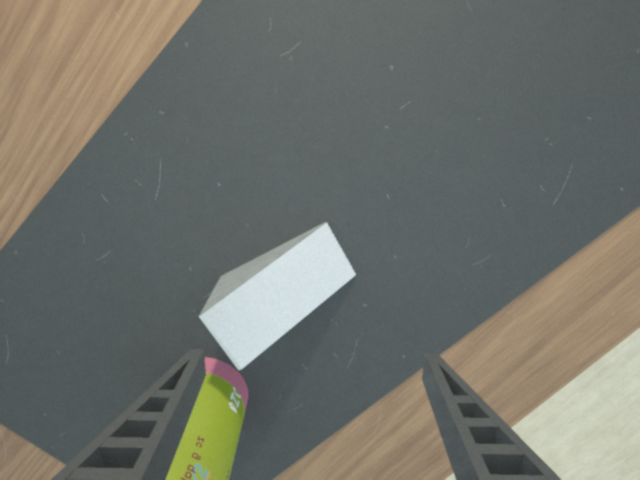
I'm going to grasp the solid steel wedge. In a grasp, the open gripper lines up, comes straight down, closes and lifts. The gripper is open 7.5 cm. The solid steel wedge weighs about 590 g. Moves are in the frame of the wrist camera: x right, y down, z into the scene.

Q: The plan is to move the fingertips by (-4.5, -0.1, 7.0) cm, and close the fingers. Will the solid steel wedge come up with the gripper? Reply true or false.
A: false
